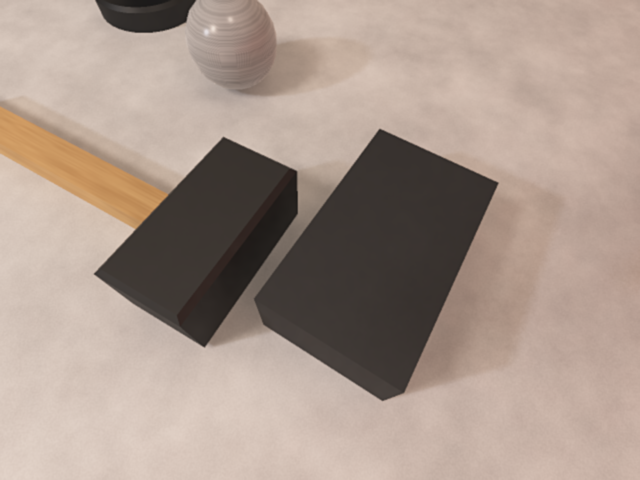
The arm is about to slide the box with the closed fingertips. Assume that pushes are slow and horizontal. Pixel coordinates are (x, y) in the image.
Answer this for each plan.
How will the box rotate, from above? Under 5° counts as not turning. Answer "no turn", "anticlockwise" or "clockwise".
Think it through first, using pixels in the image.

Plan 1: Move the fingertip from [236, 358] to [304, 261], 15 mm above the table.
Center of mass: [380, 253]
Looking along the push, its line passes 35 mm left of the center of mass.
Pushing on the left turns it clockwise.
Answer: clockwise
